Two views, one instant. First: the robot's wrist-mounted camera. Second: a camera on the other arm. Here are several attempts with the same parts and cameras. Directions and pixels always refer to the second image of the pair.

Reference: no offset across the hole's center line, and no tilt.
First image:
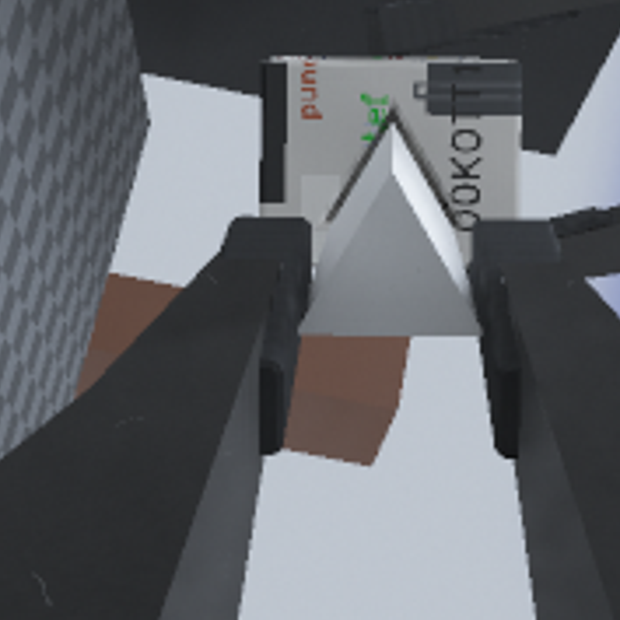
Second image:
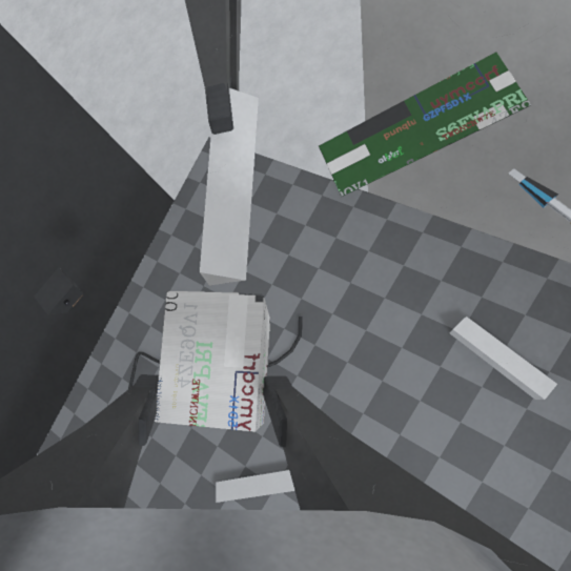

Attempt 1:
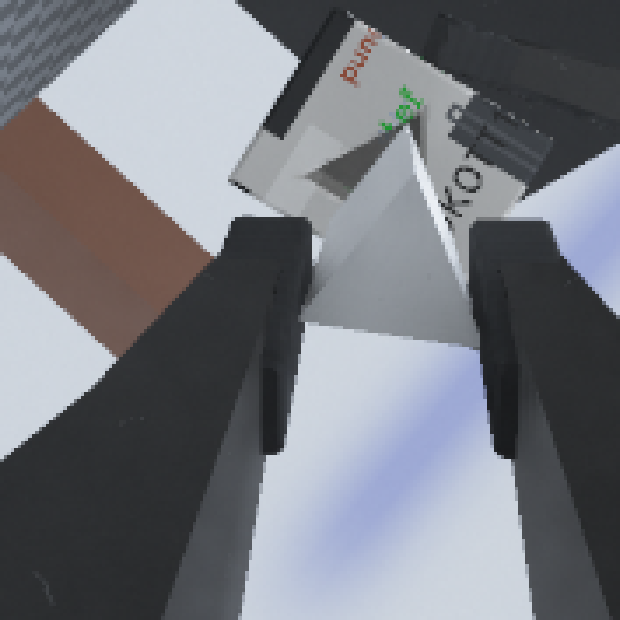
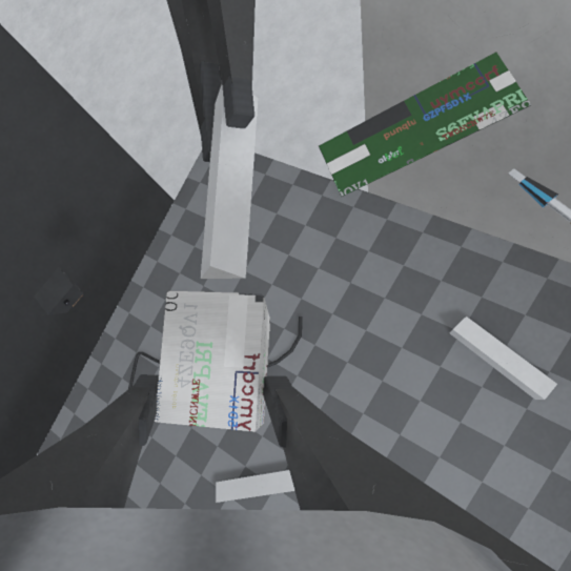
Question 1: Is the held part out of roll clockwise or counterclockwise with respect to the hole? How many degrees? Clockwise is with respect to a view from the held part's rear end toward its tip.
23 degrees counterclockwise

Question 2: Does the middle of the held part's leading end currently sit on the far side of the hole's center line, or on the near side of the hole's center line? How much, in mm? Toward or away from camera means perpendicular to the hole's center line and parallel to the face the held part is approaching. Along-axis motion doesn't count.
2.5 mm to the near side

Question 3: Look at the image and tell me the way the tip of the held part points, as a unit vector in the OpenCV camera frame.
[-0.08, 0.99, -0.13]

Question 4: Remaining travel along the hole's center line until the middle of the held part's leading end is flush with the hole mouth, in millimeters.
11.4 mm

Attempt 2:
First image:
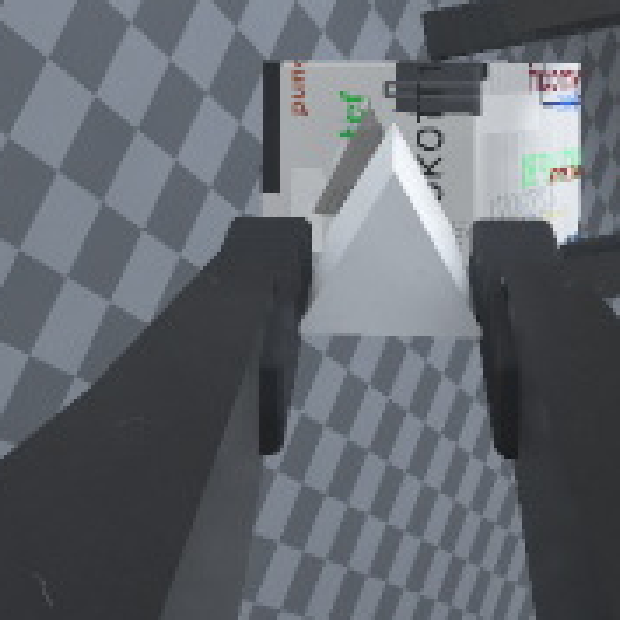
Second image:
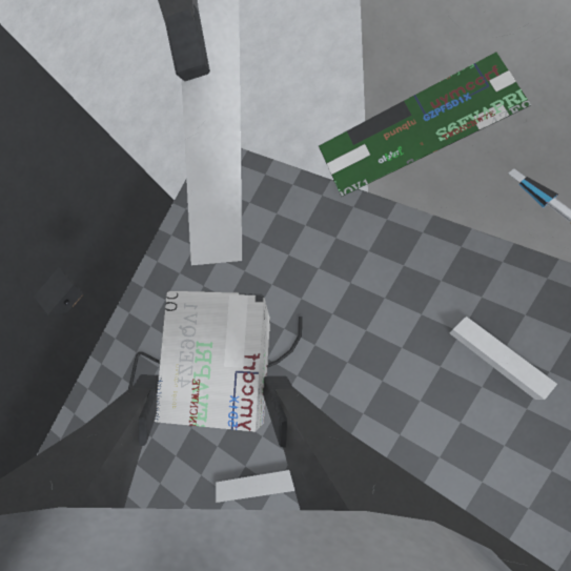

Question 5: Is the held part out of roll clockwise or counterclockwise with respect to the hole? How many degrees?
1 degree clockwise

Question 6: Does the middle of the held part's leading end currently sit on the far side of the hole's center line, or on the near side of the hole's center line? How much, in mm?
12.1 mm to the near side

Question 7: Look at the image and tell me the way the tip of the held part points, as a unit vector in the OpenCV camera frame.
[0.04, 0.94, 0.35]

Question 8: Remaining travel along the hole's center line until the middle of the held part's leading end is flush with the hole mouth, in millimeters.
13.7 mm
